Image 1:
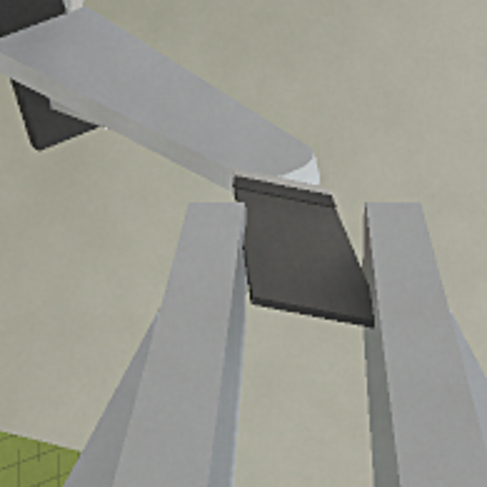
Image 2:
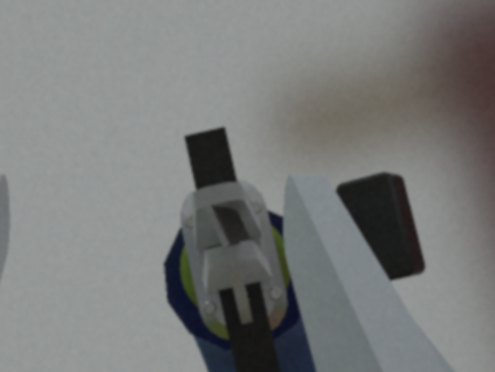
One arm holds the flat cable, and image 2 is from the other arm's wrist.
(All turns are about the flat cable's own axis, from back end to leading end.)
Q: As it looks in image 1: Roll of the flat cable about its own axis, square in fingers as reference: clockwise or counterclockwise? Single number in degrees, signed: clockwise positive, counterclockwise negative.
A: 12

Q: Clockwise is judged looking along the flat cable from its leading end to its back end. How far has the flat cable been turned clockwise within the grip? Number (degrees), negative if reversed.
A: -12
